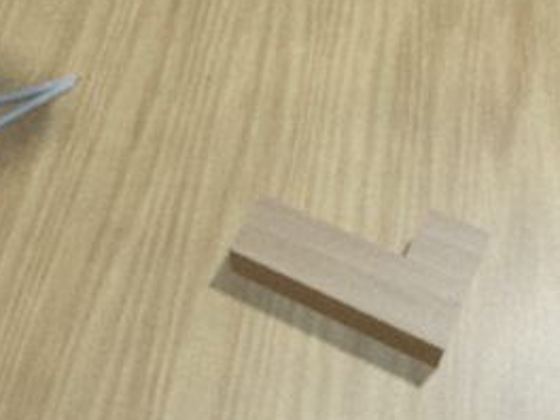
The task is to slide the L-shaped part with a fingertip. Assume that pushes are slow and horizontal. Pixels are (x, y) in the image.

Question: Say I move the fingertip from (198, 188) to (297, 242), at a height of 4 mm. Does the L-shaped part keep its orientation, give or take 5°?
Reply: Yes
